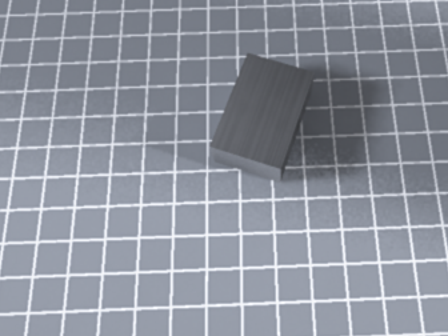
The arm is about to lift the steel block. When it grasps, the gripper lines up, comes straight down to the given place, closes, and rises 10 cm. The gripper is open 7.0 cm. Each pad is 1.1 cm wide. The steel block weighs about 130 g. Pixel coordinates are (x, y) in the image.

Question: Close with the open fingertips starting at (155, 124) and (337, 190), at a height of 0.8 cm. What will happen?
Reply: It's held firmly, and lifts cleanly.
